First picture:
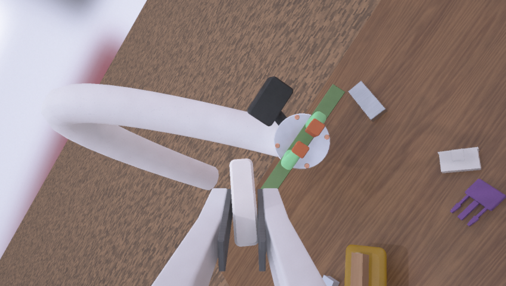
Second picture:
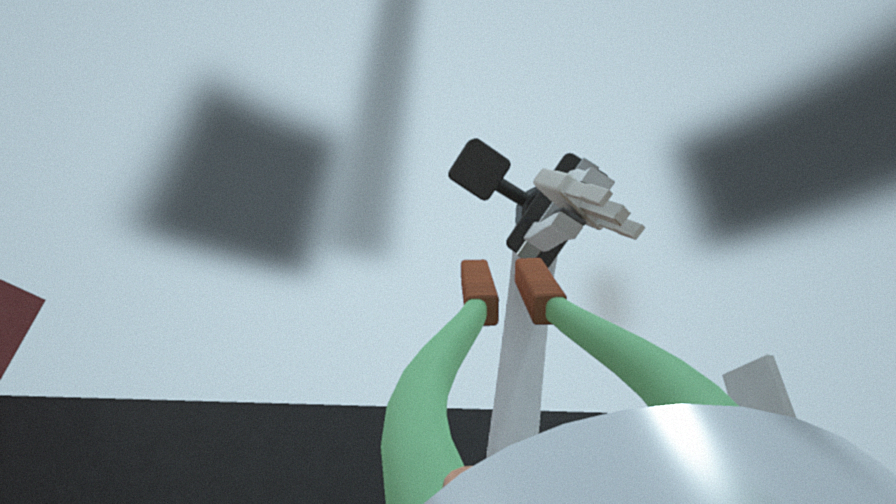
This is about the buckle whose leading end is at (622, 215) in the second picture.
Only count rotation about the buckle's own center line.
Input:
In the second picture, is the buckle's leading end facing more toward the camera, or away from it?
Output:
toward

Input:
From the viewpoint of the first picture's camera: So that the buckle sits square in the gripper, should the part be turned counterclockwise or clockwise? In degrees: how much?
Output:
5° clockwise

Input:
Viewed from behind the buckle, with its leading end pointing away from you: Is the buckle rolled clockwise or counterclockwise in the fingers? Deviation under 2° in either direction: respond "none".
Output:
counterclockwise

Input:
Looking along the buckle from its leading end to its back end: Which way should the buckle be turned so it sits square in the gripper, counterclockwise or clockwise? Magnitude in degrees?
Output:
5° counterclockwise
